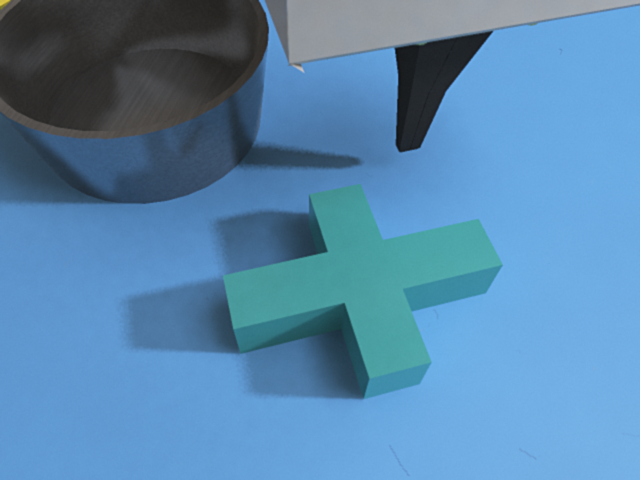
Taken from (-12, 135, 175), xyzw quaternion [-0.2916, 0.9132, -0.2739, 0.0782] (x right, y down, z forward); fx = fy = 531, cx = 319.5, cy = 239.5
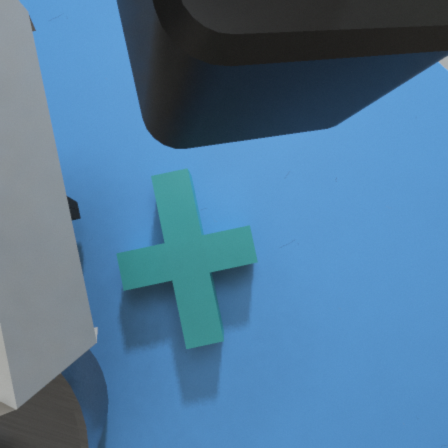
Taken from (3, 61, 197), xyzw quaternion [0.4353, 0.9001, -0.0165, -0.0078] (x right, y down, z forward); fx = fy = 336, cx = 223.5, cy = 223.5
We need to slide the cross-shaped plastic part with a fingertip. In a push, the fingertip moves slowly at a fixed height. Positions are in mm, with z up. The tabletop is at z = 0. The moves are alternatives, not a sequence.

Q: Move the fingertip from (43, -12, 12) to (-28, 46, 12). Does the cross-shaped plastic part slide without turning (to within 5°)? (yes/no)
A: no

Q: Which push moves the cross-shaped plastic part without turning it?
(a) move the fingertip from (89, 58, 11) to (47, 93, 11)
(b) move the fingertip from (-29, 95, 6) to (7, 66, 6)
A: (b)

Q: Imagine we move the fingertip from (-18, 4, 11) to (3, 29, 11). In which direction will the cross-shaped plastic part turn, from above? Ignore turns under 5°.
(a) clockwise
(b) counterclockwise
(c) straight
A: c

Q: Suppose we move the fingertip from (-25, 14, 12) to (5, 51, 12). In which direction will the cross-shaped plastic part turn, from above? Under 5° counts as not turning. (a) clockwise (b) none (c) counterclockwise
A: b

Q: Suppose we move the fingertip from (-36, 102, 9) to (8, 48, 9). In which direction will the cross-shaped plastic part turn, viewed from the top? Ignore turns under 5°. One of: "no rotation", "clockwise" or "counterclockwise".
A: counterclockwise

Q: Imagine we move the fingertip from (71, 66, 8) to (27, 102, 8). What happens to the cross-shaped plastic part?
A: It slides, and turns counterclockwise by about 40° (seen from above).

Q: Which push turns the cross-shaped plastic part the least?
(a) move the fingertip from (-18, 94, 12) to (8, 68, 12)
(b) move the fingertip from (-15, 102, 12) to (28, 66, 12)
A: (a)

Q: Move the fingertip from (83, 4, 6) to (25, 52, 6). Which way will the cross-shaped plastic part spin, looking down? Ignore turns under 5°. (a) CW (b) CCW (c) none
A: c
